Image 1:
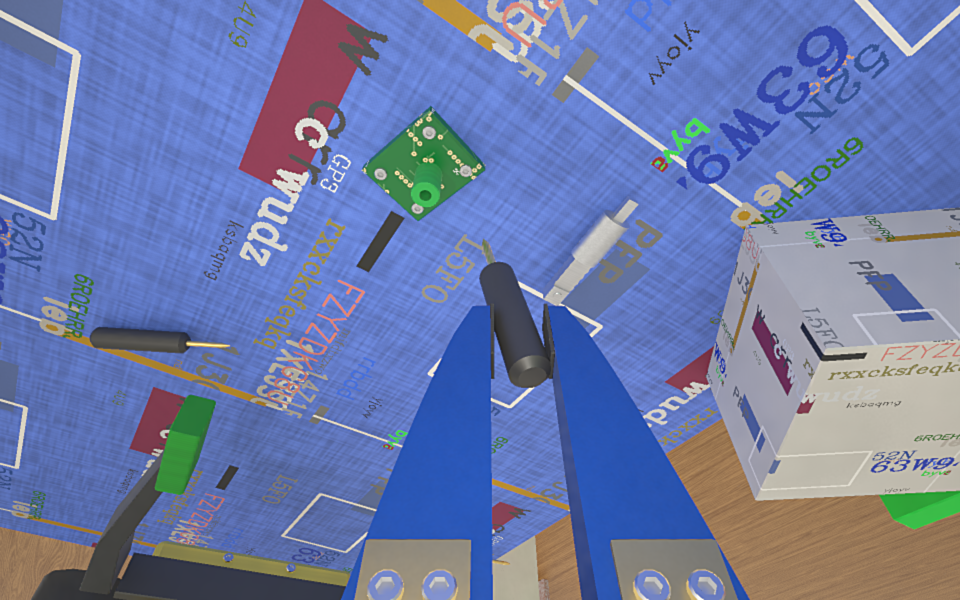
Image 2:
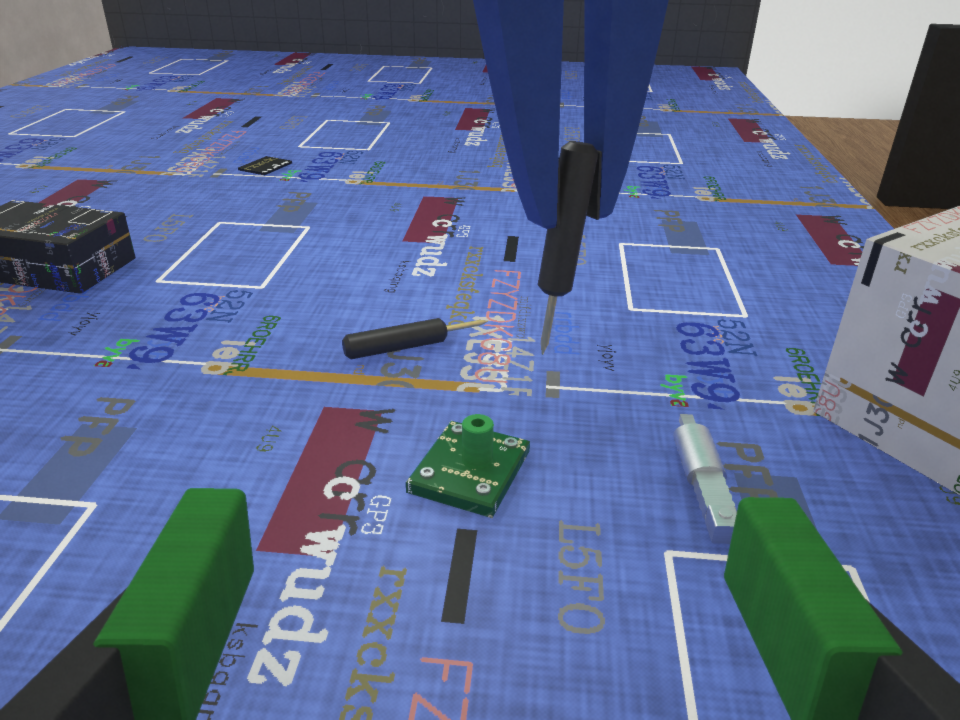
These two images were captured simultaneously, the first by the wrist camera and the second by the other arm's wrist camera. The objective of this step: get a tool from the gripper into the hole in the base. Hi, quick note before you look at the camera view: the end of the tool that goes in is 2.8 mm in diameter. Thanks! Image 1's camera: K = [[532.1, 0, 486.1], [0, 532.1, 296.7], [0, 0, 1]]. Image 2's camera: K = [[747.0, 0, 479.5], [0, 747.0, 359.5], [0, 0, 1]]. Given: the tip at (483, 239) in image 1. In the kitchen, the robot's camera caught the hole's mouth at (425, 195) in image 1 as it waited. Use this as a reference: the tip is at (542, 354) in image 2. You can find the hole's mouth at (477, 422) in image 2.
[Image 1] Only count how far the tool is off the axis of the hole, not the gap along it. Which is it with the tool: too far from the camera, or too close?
Too far from the camera, 1.0 mm.
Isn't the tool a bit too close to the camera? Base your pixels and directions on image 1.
No
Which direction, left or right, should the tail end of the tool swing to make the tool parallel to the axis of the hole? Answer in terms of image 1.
Left
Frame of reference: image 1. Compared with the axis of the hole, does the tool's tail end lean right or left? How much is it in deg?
Right, 10 deg
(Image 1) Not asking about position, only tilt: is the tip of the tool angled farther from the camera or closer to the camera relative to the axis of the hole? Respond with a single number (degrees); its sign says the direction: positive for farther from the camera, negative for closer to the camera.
6
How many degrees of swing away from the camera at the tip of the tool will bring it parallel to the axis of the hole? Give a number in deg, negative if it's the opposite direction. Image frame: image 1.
-6
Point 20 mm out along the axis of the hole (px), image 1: (420, 225)
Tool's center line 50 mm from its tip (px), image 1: (515, 331)
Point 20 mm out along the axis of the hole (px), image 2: (478, 373)
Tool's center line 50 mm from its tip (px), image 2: (569, 203)
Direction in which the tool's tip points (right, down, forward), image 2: [-0.13, 0.91, 0.39]
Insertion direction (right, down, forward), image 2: [-0.01, 0.85, 0.53]
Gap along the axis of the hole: 23.0 mm
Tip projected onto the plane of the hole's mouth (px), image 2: (538, 411)
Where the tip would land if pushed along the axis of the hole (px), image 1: (483, 203)
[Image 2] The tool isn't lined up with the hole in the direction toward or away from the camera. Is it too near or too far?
Too far
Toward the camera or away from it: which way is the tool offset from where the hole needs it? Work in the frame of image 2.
Away
